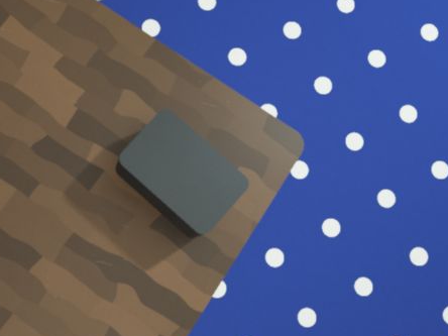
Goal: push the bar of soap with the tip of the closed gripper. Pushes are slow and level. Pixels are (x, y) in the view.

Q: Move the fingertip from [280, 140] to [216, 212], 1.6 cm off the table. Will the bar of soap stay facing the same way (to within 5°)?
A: No
